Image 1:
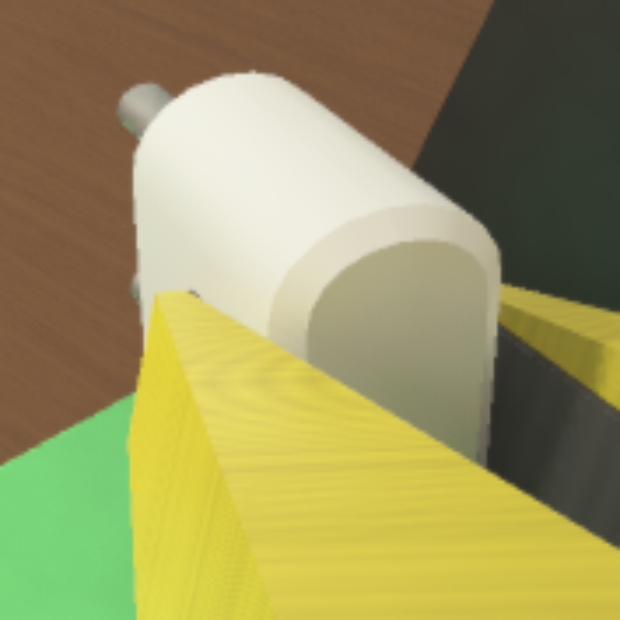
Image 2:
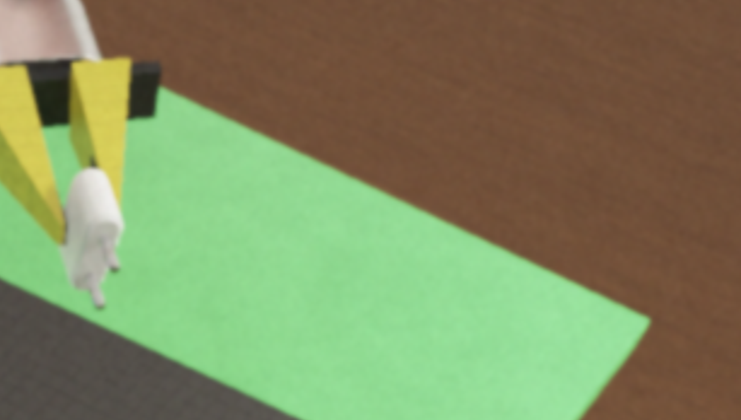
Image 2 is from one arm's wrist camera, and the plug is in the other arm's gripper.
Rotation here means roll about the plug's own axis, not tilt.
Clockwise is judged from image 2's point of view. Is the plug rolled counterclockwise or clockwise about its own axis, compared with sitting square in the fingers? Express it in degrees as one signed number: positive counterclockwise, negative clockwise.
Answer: -13.2
